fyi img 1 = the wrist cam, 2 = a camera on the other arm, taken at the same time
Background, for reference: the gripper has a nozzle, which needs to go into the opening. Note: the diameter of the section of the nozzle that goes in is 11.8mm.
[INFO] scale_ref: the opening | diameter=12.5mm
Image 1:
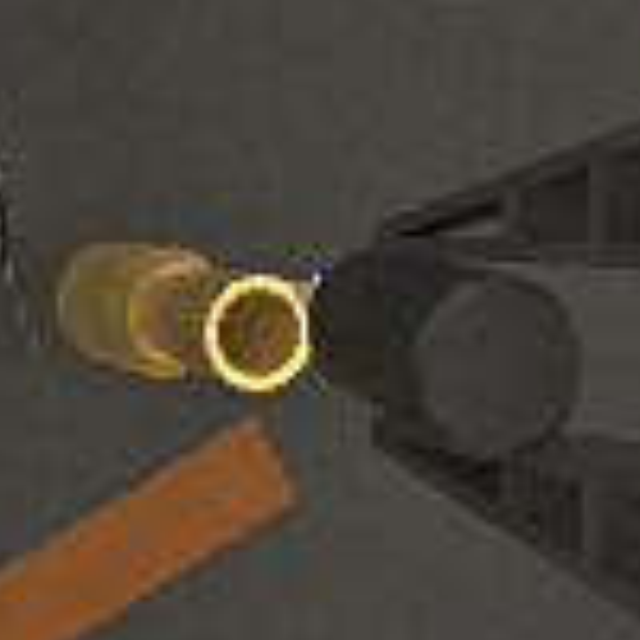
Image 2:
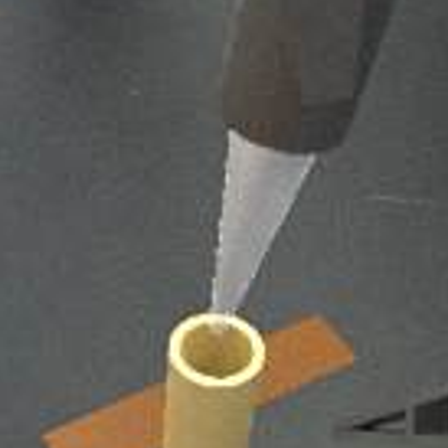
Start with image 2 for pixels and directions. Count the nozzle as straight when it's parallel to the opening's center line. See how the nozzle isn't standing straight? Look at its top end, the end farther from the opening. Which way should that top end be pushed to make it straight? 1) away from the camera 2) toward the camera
2

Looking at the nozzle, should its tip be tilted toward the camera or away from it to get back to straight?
away

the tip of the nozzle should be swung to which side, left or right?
right

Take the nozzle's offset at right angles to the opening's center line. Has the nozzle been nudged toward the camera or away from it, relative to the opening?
Toward it

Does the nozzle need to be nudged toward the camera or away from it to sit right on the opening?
Away from it
